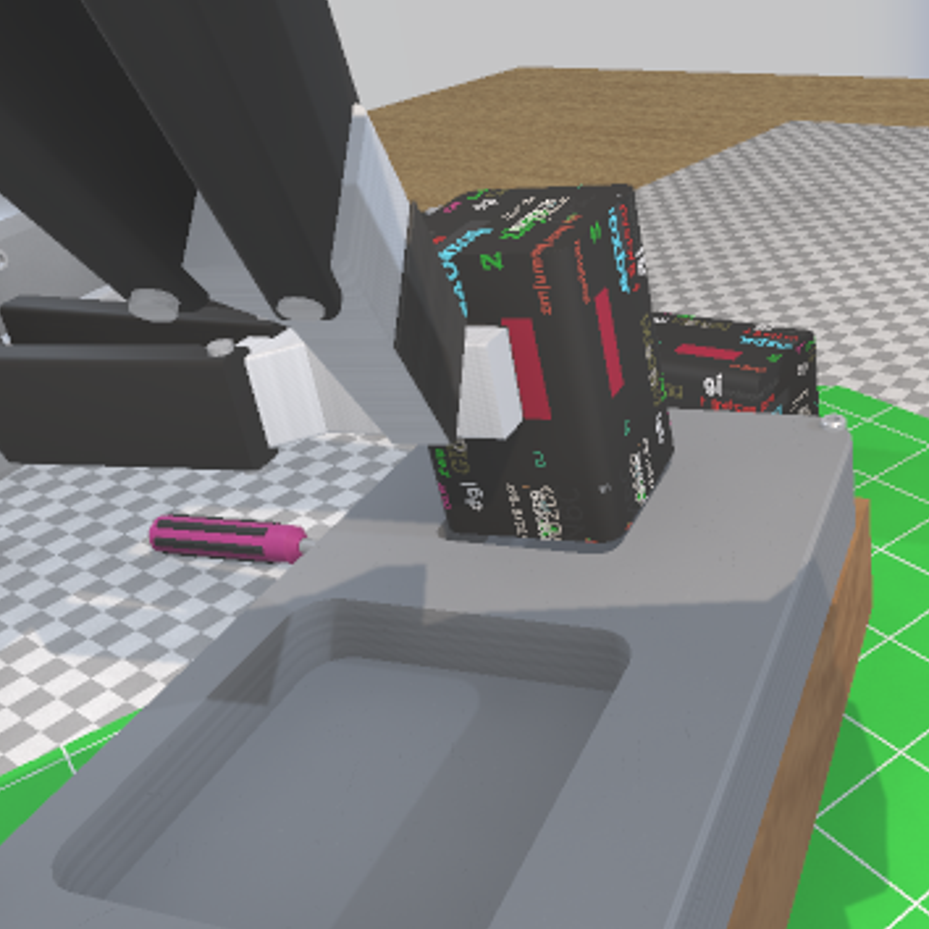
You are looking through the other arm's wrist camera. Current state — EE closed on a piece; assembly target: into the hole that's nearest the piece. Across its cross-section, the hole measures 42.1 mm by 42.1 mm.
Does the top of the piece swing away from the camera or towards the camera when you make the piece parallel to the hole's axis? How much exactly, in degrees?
0°

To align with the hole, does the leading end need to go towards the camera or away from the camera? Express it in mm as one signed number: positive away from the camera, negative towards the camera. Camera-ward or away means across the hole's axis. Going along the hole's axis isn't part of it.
-1.3

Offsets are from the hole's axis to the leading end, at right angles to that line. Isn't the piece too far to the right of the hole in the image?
Yes

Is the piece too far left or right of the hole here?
right

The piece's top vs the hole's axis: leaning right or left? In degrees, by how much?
Left, 2°

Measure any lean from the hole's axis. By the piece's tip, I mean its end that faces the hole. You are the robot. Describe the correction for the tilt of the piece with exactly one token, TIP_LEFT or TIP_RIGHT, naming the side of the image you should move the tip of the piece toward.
TIP_LEFT

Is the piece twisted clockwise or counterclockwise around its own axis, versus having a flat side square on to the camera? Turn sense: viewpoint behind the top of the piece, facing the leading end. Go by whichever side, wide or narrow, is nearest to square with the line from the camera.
Clockwise
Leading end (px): (565, 486)
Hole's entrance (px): (558, 495)
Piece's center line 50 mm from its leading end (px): (522, 277)
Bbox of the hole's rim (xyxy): [428, 444, 676, 556]
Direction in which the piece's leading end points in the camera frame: [0.13, 0.89, 0.43]
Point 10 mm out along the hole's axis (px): (551, 455)
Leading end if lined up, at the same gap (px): (557, 490)
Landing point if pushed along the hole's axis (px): (566, 490)
